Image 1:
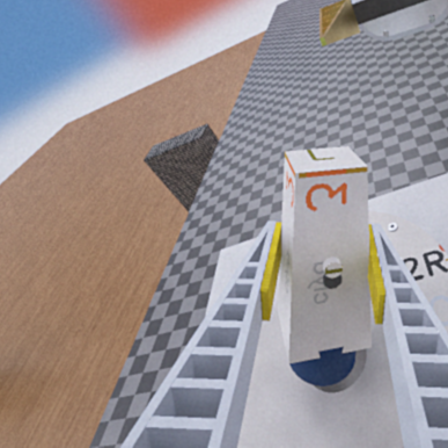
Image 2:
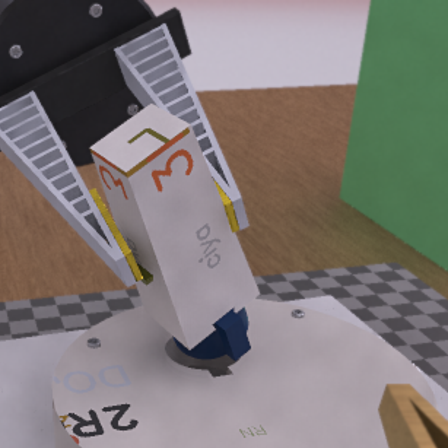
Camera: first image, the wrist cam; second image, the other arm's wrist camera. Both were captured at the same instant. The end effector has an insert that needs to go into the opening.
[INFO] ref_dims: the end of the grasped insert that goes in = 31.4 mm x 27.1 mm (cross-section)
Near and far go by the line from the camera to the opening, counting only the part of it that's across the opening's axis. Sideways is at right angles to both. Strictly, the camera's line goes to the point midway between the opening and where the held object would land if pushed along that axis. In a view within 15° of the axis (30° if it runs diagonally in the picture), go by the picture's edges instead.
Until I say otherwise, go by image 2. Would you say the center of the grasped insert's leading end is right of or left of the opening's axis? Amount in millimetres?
right, 2.4 mm

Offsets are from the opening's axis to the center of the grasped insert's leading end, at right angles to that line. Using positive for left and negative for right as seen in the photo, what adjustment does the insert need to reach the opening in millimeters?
+2.4 mm

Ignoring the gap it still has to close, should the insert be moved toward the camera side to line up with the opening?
Yes

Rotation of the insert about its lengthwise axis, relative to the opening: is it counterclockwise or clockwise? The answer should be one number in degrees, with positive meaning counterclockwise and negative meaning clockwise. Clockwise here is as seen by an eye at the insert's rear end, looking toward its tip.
15

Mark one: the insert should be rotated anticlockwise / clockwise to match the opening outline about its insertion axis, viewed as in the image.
clockwise

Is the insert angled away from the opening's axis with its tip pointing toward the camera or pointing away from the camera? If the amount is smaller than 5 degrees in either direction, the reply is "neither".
away

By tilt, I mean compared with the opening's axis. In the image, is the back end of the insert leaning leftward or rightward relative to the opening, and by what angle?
Leftward, 16°

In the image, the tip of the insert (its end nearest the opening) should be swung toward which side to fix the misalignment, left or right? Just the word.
left
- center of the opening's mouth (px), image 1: [335, 356]
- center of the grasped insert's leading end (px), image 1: [321, 356]
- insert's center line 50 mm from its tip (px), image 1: [322, 252]
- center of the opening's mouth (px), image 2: [203, 349]
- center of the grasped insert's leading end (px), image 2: [211, 330]
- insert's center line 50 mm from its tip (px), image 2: [174, 230]
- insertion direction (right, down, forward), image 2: [0.00, 0.87, 0.50]
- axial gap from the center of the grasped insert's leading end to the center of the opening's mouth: 6.1 mm
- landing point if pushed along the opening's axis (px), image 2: [210, 345]
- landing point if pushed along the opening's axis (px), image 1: [327, 363]
